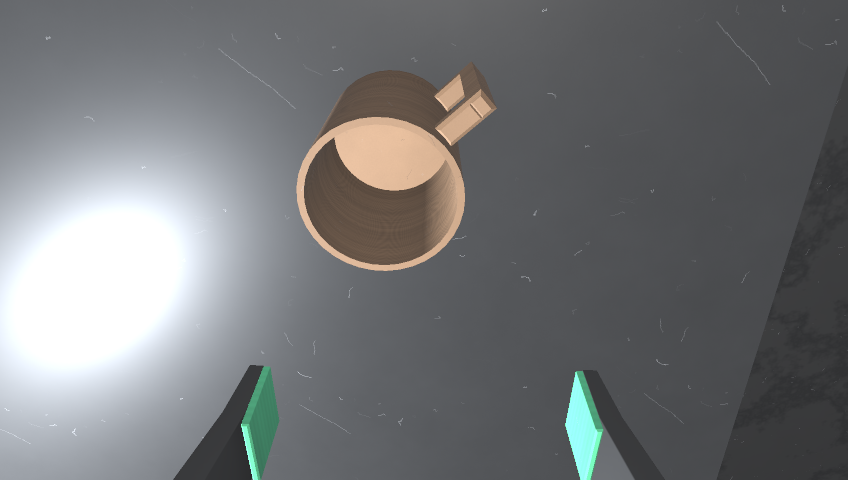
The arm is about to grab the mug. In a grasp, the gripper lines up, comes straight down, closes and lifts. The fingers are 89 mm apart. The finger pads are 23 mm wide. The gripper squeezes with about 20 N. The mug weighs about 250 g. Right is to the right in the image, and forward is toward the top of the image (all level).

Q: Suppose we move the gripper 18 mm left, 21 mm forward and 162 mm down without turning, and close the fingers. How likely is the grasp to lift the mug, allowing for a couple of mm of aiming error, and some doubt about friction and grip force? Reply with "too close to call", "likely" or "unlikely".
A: too close to call
